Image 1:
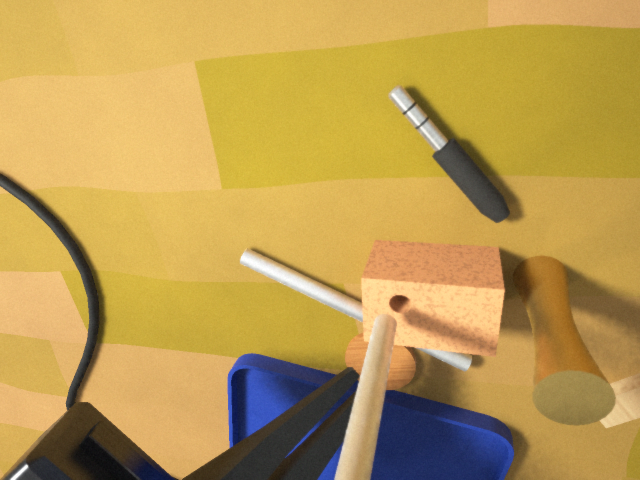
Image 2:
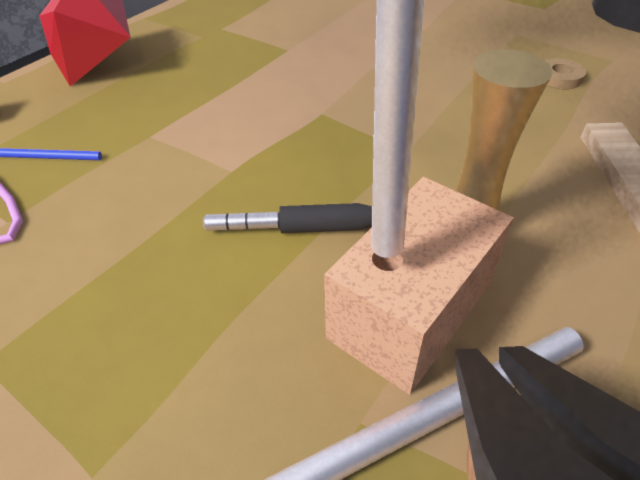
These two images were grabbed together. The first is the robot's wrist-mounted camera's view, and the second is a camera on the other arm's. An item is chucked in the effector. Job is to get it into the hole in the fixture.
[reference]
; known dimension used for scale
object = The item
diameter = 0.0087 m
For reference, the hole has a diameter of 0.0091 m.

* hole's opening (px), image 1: [400, 304]
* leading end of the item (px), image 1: [385, 323]
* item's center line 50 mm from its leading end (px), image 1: [364, 420]
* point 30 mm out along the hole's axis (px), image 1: [390, 353]
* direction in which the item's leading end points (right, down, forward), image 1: [0.25, -0.41, 0.88]
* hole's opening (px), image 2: [387, 259]
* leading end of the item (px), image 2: [387, 246]
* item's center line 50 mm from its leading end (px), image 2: [396, 69]
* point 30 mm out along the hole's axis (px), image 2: [396, 179]
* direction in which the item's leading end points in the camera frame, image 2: [0.05, 0.72, 0.69]
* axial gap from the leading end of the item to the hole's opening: 10.8 mm
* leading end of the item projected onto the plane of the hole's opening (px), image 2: [384, 271]
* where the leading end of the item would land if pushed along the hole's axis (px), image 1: [389, 307]

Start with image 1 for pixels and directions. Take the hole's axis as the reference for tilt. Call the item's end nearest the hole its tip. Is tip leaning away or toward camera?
away

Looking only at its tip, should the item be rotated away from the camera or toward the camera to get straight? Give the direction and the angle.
Toward the camera, 4°

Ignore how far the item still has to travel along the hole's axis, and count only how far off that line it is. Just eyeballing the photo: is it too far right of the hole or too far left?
It's too far left.

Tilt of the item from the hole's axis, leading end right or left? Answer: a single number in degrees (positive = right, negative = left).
-1

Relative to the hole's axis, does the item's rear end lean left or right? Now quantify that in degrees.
right, 1°

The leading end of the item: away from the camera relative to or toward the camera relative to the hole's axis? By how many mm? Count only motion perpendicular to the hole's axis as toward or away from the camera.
away, 2.8 mm

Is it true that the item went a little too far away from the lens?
Yes
